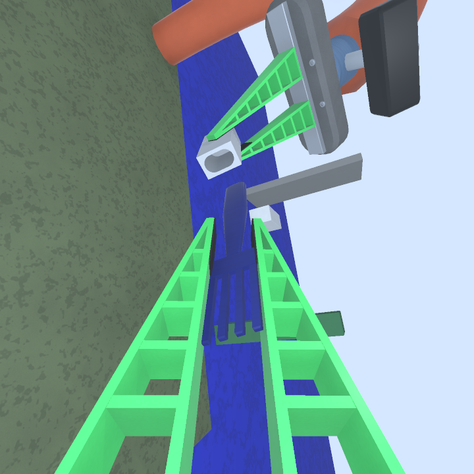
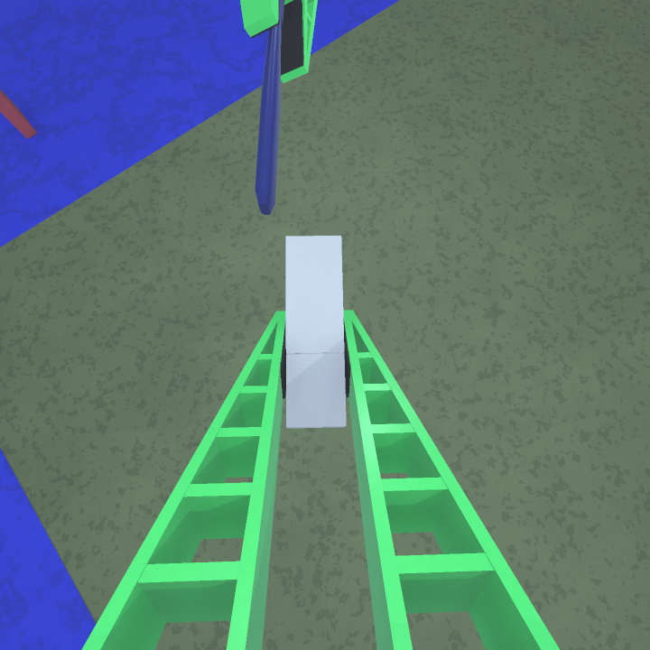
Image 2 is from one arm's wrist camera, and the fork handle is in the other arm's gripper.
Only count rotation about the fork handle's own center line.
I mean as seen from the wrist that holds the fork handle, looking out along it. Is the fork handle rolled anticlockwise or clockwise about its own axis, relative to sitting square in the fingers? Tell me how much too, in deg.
anticlockwise, 24°
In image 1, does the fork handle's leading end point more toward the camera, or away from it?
away
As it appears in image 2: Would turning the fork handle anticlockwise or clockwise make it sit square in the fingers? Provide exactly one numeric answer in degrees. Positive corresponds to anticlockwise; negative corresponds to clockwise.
24
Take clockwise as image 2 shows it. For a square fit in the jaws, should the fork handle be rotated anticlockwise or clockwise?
anticlockwise
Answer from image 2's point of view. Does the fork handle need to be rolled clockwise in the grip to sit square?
no
